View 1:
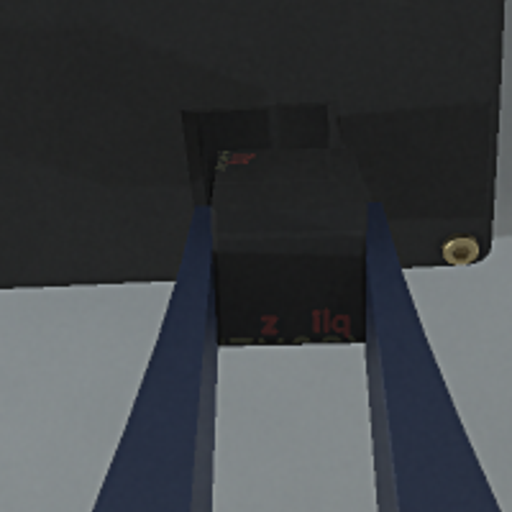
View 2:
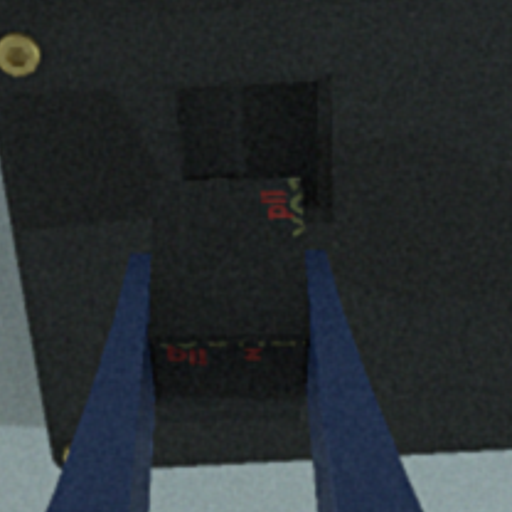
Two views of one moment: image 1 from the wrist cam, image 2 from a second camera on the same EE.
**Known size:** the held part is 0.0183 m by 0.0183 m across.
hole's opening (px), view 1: (265, 169)
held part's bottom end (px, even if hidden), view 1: (287, 211)
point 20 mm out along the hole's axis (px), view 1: (265, 256)
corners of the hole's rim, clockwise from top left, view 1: (194, 119), (328, 111), (332, 217), (207, 223)
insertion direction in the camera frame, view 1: [-0.02, -0.61, 0.79]
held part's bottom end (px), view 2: (228, 224)
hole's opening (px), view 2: (249, 155)
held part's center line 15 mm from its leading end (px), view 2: (229, 317)
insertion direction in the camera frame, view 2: [-0.01, -0.52, 0.85]
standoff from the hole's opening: 13.9 mm
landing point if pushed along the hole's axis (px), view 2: (227, 174)
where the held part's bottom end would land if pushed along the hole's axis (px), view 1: (286, 153)
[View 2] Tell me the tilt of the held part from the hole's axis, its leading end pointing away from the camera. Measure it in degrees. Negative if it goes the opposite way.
-19
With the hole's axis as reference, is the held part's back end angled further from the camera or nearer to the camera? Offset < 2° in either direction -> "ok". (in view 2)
further
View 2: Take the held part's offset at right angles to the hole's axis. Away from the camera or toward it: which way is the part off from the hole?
away
